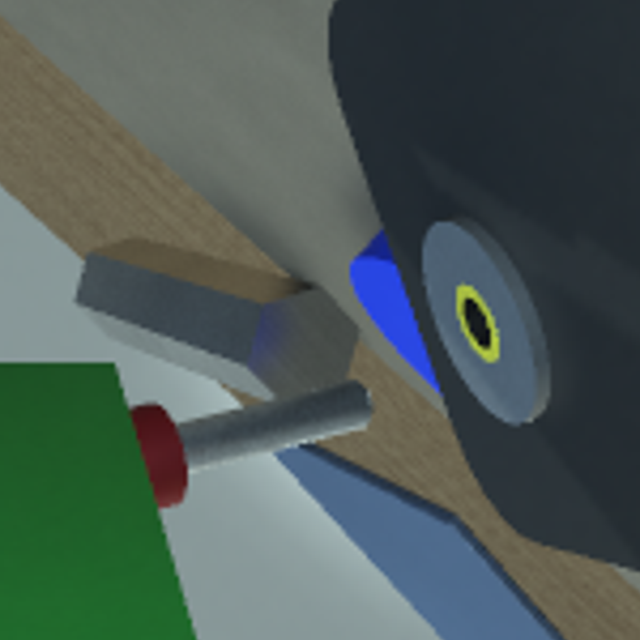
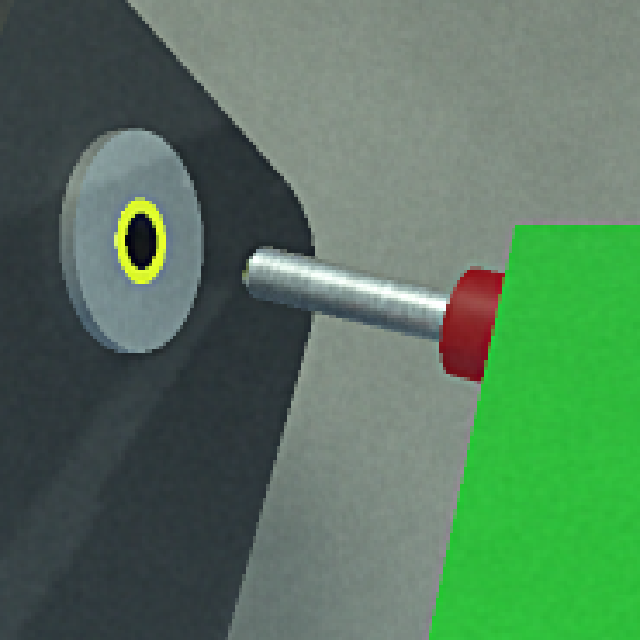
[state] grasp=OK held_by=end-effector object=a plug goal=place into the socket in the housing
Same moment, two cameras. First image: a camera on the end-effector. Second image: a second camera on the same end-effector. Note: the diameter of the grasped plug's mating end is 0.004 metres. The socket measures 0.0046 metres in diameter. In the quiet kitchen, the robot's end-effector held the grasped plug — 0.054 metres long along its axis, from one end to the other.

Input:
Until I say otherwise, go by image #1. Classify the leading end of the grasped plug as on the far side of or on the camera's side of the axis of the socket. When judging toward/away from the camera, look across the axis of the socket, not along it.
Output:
Camera's side
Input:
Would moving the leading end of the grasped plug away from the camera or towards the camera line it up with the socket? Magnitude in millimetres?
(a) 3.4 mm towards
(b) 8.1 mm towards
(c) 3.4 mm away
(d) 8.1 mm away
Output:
c
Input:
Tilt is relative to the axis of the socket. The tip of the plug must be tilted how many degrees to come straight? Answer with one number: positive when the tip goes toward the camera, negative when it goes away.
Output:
+10.9°
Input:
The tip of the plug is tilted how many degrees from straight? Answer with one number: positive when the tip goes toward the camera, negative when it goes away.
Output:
-10.9°
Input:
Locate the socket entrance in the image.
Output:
(477, 323)
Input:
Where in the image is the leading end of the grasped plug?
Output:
(363, 401)
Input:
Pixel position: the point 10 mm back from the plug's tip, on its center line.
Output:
(253, 430)
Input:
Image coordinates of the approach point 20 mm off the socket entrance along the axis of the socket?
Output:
(258, 413)
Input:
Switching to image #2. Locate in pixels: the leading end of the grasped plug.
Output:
(253, 270)
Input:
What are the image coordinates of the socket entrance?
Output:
(141, 241)
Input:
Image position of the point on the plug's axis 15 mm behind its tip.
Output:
(428, 312)
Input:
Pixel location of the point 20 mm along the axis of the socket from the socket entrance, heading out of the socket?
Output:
(359, 237)
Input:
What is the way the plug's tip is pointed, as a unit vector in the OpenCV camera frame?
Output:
[-0.91, -0.22, 0.34]
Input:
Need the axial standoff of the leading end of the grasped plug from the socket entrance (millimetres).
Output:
12.6
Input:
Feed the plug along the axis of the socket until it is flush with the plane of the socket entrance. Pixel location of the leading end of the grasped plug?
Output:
(117, 271)
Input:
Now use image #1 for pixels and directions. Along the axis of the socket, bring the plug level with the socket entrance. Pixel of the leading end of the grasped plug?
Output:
(503, 343)
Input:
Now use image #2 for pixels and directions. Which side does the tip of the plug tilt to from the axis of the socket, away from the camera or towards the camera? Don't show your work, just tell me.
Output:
Towards
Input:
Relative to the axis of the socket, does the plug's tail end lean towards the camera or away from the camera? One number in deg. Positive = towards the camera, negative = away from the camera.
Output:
-3.4
